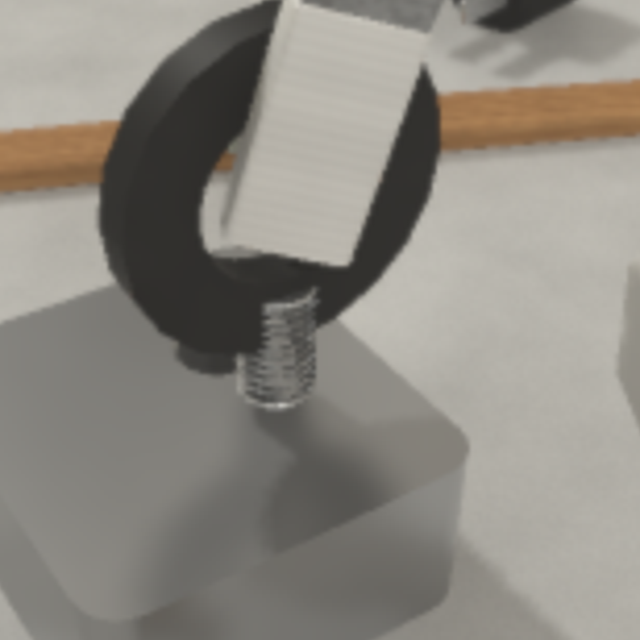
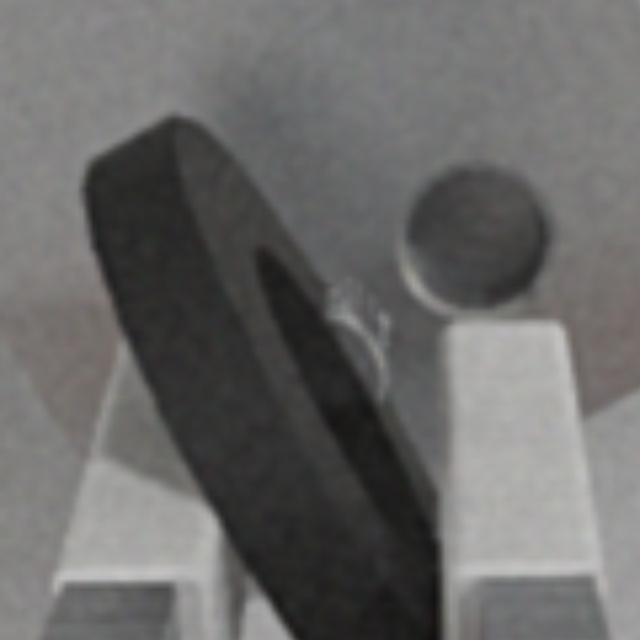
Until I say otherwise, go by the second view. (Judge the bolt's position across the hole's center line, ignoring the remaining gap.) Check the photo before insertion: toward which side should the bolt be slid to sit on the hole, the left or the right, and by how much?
The right, 11.8 mm

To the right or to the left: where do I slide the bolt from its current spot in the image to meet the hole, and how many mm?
To the right, 11.8 mm

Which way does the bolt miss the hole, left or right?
left

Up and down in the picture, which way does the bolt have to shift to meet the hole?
Up

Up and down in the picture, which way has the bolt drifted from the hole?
Down
